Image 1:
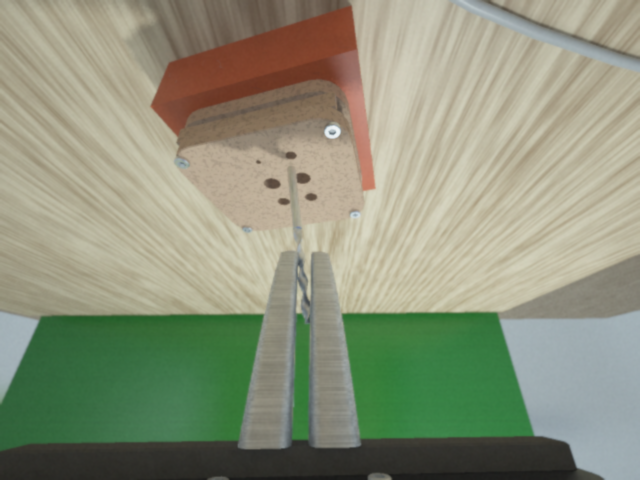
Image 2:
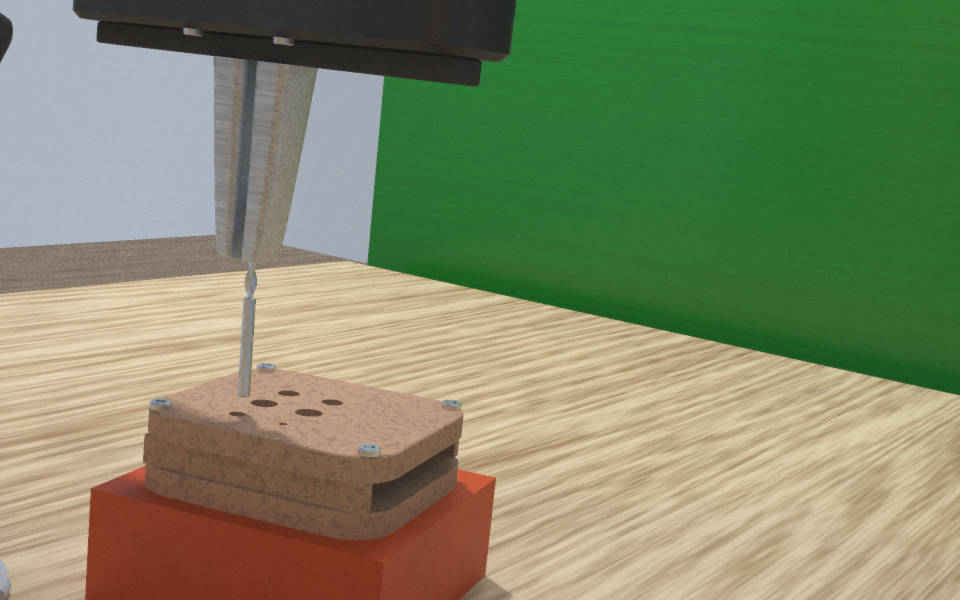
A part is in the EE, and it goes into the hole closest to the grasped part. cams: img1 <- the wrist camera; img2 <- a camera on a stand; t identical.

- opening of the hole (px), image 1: (291, 155)
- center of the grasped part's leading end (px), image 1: (291, 167)
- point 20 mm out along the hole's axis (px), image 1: (288, 198)
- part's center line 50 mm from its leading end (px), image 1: (305, 300)
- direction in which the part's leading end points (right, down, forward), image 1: [-0.13, -0.92, 0.37]
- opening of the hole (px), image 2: (237, 414)
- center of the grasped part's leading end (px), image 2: (243, 396)
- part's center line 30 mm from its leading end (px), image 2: (250, 280)
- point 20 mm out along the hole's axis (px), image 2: (242, 338)
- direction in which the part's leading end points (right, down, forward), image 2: [-0.07, 1.00, 0.02]
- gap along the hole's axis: 4 mm
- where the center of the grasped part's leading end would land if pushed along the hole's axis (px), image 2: (242, 412)
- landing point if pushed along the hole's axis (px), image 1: (291, 159)

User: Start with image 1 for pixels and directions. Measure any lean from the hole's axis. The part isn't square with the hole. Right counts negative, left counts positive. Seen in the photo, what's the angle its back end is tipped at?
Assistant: -8°

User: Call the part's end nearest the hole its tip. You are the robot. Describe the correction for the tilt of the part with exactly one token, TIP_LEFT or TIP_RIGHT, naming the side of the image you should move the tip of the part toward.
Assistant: TIP_RIGHT

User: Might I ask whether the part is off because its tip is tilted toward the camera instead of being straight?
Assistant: Yes

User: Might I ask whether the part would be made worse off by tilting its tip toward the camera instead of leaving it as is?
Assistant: Yes

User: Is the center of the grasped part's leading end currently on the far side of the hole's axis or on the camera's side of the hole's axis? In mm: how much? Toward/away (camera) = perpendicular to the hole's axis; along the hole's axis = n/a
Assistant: far side, 2 mm

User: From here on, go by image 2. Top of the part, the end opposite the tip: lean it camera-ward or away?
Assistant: Camera-ward
